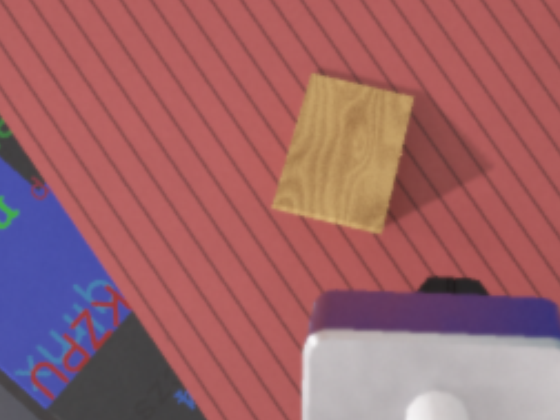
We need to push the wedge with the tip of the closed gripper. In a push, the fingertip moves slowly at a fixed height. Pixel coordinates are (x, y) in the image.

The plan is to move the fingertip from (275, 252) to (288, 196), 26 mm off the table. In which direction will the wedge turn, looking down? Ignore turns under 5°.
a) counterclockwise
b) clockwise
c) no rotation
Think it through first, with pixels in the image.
In the image, it goes mostly up.
The center of mass is at (341, 168).
The push's line passes left of the center of mass.
Pushing up, left of the center of mass, turns it clockwise.
Answer: b
